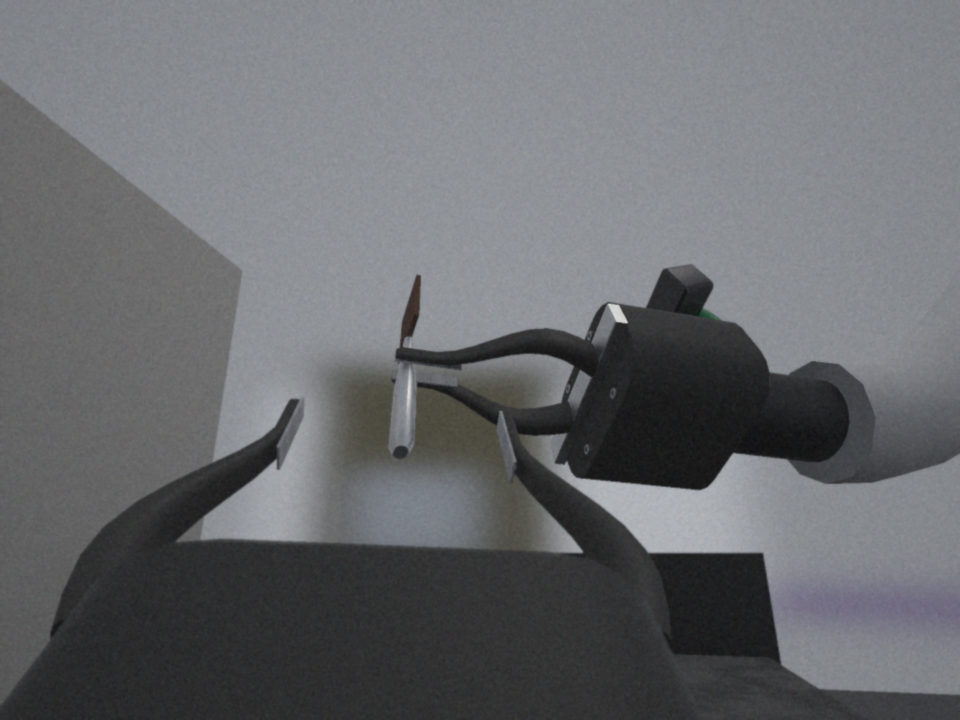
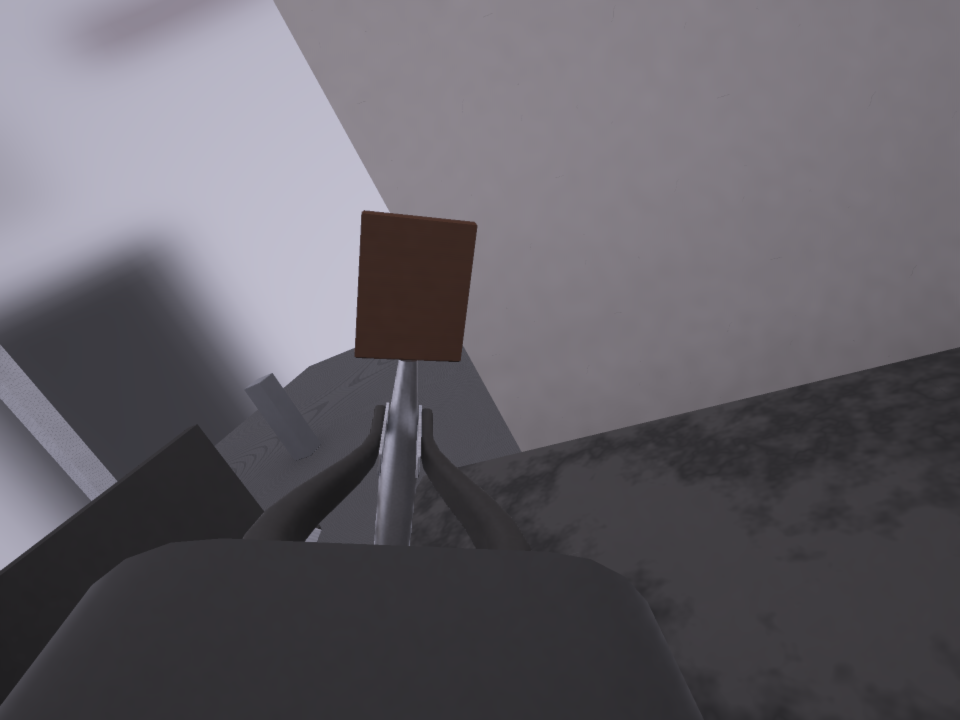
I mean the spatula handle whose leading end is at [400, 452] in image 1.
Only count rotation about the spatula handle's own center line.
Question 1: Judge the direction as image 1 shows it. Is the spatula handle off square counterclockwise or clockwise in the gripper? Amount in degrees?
7° clockwise
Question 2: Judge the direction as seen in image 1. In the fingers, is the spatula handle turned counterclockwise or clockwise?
Clockwise
